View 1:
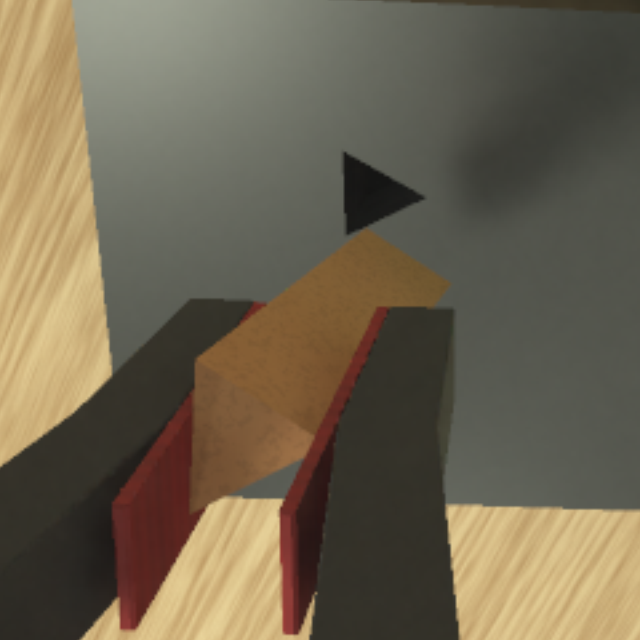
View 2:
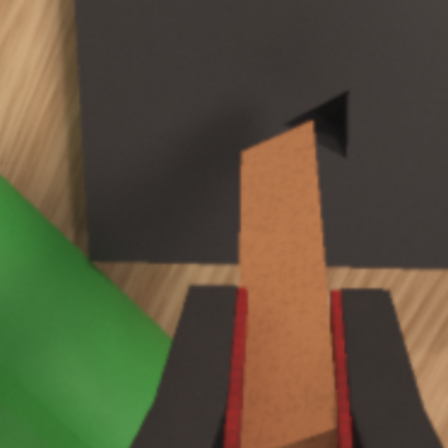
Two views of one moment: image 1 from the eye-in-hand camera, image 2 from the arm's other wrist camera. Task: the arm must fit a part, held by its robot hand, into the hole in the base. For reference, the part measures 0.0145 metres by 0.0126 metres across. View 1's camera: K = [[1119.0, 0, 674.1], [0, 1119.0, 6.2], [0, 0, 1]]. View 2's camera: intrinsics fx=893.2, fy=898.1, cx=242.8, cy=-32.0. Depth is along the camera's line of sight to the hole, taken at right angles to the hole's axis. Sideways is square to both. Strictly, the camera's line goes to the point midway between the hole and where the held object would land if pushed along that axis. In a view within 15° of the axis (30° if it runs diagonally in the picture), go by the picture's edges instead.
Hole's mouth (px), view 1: [371, 195]
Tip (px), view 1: [393, 280]
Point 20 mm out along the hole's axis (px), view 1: [337, 260]
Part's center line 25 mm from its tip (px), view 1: [339, 334]
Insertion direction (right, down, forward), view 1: [-0.02, -0.30, 0.95]
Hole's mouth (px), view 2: [326, 124]
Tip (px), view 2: [288, 152]
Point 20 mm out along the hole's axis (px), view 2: [330, 171]
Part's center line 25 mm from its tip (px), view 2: [293, 263]
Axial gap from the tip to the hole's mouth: 19.2 mm
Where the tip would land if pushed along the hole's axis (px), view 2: [288, 108]
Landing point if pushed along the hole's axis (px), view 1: [419, 216]
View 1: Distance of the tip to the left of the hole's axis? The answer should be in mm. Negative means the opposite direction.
-8.2
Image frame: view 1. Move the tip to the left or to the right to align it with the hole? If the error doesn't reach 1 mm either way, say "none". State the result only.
Left
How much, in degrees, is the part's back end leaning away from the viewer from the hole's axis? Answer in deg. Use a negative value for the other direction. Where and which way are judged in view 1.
-14.2
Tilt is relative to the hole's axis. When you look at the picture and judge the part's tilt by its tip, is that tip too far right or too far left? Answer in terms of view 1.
The tip is too far right.
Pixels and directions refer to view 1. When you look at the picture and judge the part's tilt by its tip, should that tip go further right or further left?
The tip should go further left.
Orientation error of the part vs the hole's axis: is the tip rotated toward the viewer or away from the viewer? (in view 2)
Toward
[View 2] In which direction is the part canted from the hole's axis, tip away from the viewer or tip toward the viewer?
Toward
